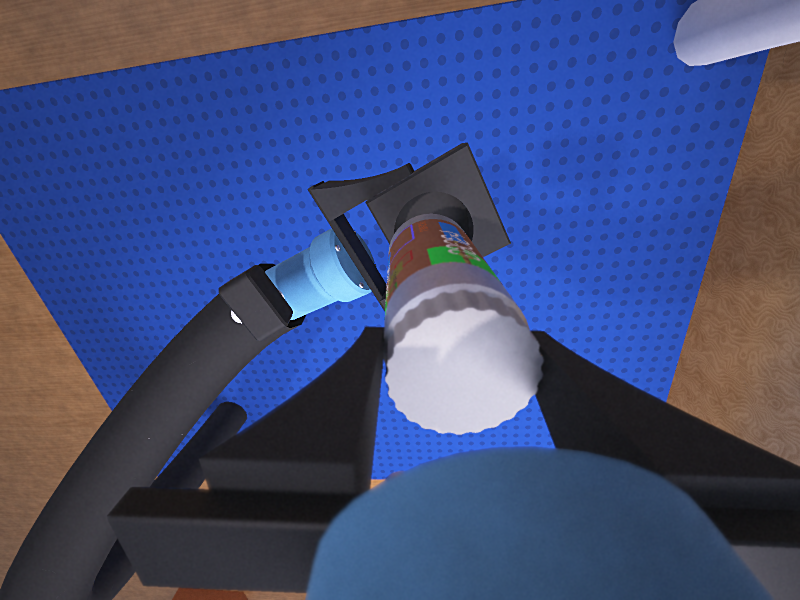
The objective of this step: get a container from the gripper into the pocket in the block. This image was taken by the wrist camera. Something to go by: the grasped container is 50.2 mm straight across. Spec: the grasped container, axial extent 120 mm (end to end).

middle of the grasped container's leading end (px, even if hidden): (428, 253)
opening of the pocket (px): (433, 232)
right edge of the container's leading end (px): (465, 253)
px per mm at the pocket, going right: 1.4
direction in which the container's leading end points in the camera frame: [-0.01, -0.44, 0.90]
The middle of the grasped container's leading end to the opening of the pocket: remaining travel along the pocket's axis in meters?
Can't tell exactly when looking along the axis: roughly 0.0130 to 0.0380 m. A look from the side would settle it.
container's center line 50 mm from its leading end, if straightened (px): (433, 282)
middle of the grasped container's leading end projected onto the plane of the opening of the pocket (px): (426, 242)
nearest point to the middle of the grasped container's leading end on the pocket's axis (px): (436, 243)
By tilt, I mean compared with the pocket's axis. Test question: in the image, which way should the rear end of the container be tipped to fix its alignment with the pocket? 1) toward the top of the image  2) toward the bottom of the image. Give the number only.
1
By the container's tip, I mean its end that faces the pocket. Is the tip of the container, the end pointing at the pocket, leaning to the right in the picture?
No
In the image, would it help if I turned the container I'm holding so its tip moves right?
Yes
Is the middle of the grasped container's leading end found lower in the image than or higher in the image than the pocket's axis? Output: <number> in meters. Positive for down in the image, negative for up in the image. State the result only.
0.0066
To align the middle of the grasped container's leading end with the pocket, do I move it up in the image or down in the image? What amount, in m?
up, 0.0066 m
